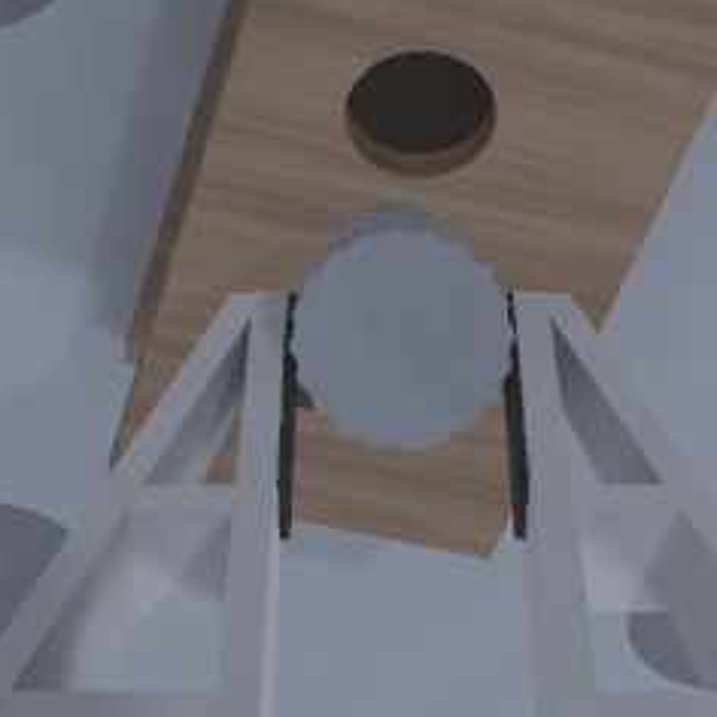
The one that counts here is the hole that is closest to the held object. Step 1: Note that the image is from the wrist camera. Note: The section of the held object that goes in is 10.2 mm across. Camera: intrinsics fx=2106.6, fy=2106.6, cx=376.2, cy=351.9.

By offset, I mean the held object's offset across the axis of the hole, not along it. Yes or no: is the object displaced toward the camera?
No
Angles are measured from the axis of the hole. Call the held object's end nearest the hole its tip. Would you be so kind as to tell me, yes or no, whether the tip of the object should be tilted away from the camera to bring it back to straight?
No
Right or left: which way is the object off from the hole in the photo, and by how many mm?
Left, 2 mm
